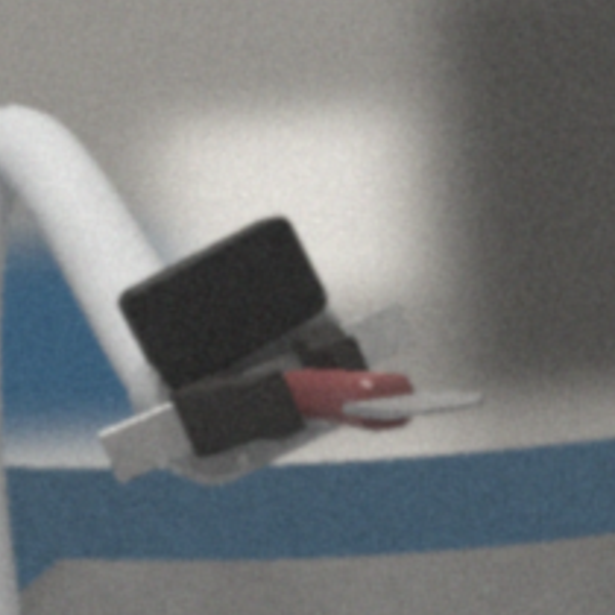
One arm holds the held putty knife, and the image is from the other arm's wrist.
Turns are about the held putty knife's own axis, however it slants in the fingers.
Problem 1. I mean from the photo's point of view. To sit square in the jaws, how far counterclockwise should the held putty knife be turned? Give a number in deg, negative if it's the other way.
18

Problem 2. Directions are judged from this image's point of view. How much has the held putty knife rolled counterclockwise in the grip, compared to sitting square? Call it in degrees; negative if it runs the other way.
-18

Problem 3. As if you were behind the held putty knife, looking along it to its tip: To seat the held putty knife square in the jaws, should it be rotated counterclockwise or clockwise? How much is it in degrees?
clockwise, 18°

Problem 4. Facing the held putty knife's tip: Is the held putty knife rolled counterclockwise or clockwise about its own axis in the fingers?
clockwise
